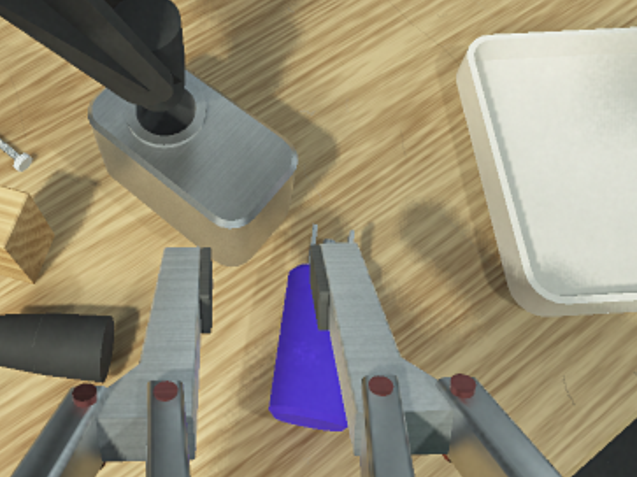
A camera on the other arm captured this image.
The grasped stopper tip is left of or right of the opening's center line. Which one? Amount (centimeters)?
left, 0.09 cm

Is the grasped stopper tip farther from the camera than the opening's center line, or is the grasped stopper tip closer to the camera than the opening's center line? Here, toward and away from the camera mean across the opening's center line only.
farther

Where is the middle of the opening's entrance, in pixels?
(165, 109)

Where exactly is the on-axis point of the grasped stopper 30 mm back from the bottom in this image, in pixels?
(147, 37)

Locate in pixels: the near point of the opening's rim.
(170, 135)

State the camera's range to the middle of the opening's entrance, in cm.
24.8 cm

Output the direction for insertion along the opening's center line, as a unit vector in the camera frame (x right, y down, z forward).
[0.01, 0.49, 0.87]

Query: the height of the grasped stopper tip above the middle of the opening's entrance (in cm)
0.91 cm

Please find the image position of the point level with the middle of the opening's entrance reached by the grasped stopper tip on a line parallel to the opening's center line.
(162, 104)

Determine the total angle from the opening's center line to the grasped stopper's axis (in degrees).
2°
